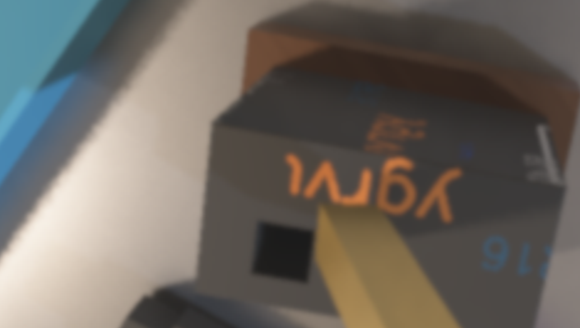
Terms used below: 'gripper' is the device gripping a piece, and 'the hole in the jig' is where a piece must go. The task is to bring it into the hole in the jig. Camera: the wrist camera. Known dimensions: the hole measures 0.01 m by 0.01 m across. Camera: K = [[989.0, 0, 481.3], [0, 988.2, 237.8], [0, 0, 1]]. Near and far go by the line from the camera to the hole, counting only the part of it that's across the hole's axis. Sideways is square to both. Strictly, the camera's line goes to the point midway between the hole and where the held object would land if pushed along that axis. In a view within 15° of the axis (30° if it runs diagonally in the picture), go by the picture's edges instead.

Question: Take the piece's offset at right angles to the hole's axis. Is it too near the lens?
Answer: Yes
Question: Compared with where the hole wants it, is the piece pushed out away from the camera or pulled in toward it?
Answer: Pulled in
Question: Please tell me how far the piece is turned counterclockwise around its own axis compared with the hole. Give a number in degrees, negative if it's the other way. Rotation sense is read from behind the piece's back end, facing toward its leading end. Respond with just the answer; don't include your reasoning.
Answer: 3
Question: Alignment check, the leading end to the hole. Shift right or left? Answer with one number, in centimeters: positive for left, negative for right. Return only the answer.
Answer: 0.8
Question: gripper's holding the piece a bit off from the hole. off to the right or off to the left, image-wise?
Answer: to the right
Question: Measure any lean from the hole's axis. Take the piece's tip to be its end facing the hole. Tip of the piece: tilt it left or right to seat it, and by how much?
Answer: Right by 18°
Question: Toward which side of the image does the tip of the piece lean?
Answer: Left
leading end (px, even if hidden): [345, 229]
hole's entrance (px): [282, 252]
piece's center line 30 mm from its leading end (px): [388, 308]
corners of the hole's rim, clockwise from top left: [257, 220], [315, 230], [308, 283], [250, 273]
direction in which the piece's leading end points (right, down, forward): [-0.32, -0.37, 0.87]
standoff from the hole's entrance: 0.6 cm
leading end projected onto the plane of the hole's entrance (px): [350, 217]
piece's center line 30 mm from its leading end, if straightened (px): [317, 302]
